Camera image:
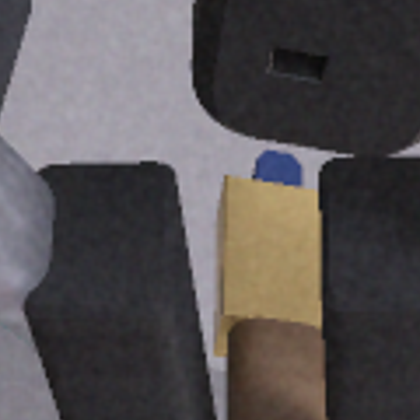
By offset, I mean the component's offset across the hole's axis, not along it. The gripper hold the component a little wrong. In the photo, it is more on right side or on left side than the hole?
Left side
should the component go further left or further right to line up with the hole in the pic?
further right
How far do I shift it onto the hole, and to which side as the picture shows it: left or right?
1.8 mm to the right
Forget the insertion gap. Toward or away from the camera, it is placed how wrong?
Too far away from the camera
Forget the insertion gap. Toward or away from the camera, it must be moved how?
Toward the camera
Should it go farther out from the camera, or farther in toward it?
Farther in toward the camera, 0.9 mm.
